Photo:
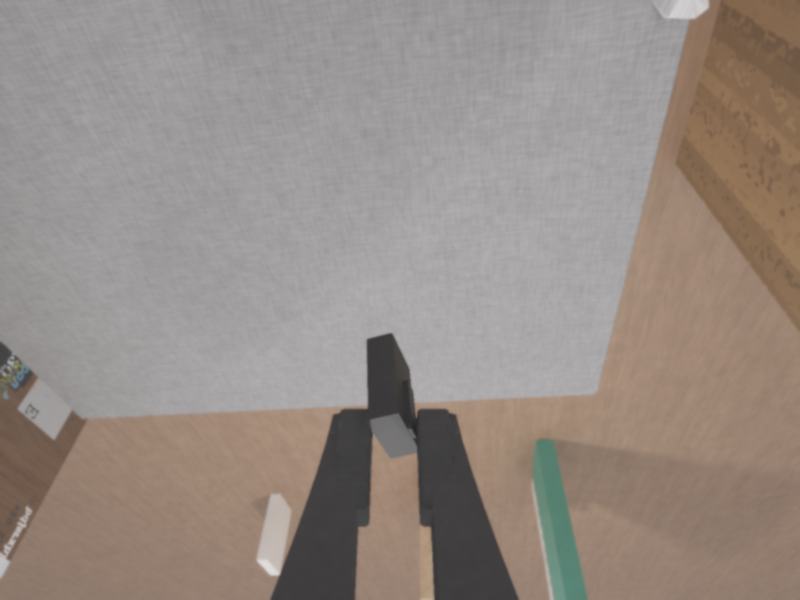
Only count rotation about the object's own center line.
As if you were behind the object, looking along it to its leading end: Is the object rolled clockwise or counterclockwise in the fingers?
counterclockwise
